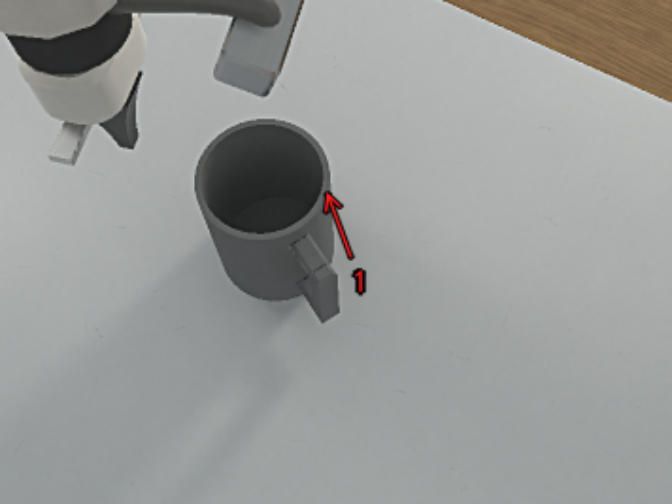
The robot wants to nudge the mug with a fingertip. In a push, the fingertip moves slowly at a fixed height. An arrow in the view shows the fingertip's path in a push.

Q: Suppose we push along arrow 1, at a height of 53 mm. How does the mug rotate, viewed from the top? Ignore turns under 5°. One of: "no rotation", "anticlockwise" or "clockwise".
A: anticlockwise

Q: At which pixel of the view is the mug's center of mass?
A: [277, 227]

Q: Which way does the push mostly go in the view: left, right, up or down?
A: up
